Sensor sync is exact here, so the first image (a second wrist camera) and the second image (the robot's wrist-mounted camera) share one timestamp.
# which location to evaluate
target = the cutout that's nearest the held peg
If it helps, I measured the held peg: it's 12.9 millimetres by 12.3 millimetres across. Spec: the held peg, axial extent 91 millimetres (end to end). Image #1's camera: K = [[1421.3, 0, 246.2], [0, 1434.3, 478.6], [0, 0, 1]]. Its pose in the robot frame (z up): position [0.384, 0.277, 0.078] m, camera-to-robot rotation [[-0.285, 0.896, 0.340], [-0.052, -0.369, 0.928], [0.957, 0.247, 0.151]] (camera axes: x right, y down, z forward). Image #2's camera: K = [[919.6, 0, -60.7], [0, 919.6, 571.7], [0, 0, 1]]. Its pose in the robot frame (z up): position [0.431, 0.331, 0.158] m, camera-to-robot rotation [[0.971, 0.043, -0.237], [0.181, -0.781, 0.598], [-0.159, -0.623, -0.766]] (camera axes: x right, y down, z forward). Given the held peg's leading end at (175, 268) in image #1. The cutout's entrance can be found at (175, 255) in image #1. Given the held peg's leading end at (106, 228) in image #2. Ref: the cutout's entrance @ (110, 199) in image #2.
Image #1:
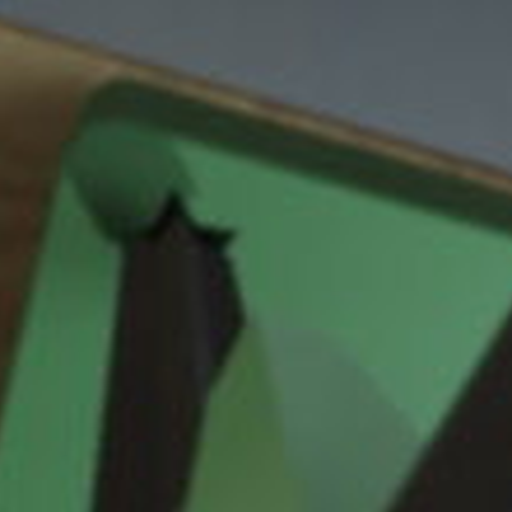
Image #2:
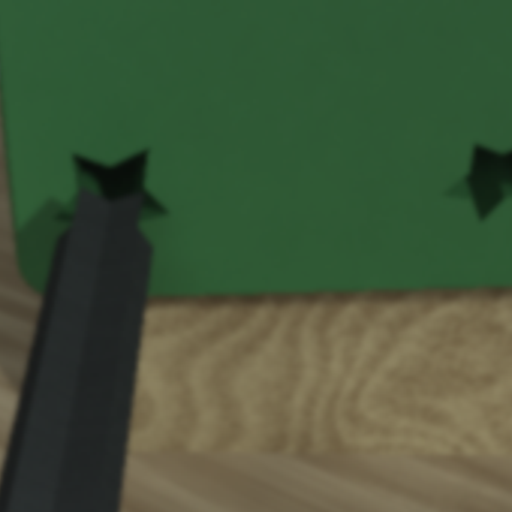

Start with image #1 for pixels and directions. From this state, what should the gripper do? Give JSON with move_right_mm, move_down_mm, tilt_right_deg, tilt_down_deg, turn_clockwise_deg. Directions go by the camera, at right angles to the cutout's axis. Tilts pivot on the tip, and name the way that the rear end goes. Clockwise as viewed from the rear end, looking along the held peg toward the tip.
{"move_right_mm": 0.1, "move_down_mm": 0.0, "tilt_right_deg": 0, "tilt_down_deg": 2, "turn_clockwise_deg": -8}
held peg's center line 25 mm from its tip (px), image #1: (178, 318)
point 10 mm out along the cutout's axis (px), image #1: (176, 274)
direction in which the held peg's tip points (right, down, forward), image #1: [-0.06, -0.34, 0.94]
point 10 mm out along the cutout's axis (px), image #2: (105, 240)
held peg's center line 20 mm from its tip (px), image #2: (89, 322)
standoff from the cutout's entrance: 7.0 mm
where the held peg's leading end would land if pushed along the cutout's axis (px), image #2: (110, 199)
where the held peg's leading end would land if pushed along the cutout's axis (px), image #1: (175, 254)
